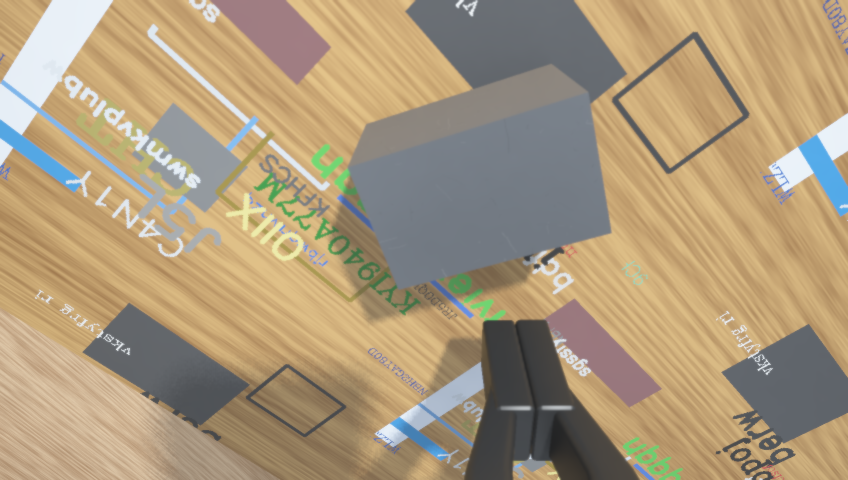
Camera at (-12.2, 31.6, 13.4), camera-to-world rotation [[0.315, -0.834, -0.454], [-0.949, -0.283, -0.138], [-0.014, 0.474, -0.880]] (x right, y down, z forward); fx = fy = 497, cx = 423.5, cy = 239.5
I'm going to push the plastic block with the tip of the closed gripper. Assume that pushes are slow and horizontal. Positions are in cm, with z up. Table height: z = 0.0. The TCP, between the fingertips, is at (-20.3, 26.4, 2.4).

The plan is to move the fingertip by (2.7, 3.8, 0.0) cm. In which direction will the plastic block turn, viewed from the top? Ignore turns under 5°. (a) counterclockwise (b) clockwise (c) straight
b

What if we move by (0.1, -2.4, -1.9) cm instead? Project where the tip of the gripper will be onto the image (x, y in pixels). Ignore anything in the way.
(574, 322)

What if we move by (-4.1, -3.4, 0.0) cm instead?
(558, 460)

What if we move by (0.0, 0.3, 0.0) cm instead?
(502, 340)

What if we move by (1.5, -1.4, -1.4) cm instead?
(569, 288)
